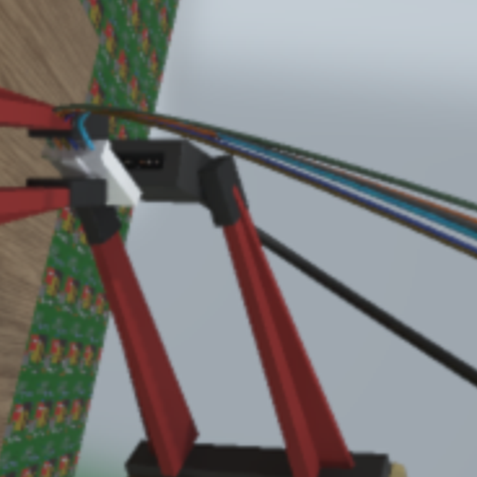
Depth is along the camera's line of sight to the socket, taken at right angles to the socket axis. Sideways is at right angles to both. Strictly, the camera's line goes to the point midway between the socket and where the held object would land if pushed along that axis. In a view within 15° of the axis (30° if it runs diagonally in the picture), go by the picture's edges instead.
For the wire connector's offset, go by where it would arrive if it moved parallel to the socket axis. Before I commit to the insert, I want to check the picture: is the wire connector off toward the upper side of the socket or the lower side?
It's off toward the lower side in the picture.
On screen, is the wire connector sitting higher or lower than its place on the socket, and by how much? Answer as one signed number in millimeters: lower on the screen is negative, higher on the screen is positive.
-13.1 mm
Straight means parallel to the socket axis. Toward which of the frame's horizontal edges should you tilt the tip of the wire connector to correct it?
Toward the top edge
